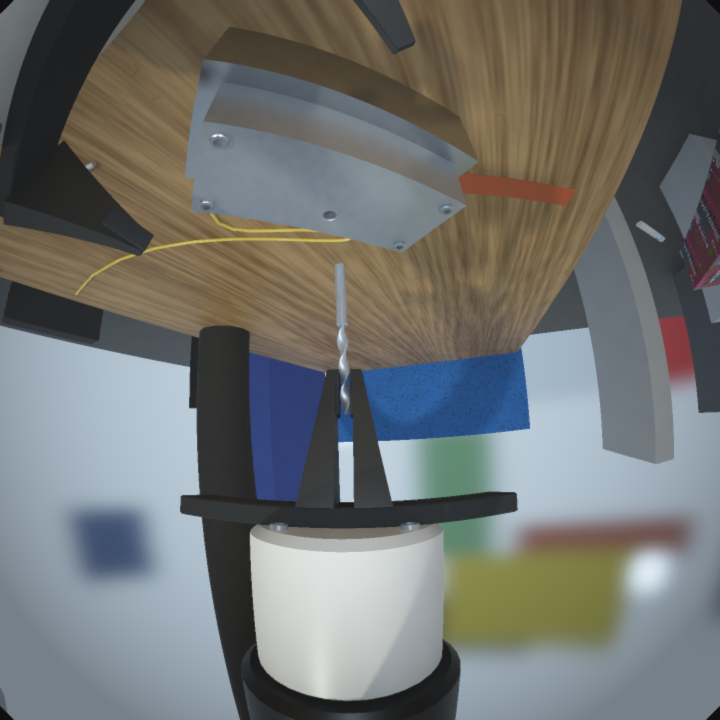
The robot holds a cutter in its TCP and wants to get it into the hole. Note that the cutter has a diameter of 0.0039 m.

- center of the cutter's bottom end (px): x=339, y=265
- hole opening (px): x=329, y=215
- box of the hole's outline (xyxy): [322, 211, 336, 220]
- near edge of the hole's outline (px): x=329, y=211
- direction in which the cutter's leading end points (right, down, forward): [-0.06, -0.97, 0.23]
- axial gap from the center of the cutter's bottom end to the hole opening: 15 mm
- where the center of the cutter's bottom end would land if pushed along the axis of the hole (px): x=338, y=233
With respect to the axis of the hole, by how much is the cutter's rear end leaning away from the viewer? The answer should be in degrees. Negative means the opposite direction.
-2
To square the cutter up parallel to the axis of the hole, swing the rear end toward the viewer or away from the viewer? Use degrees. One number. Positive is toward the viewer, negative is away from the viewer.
-2
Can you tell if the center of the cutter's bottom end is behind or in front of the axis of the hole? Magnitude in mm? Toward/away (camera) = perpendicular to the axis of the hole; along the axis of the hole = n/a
behind, 12 mm
